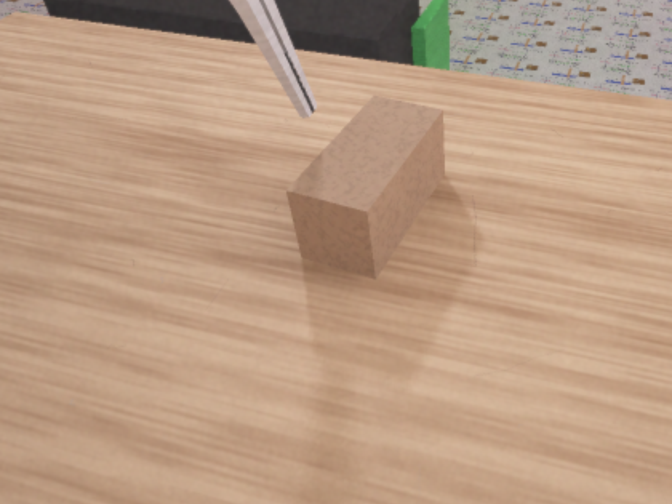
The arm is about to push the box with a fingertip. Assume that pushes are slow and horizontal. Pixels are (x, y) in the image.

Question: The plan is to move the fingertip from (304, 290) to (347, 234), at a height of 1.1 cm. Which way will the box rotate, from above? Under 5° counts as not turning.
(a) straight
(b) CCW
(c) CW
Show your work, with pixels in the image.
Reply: In the image, it goes mostly up.
The center of mass is at (374, 181). Projected to the push's height, it's at (376, 196).
The push's line passes through the center of mass.
Pushing up, through the center of mass, slides it with almost no turn.
Answer: a
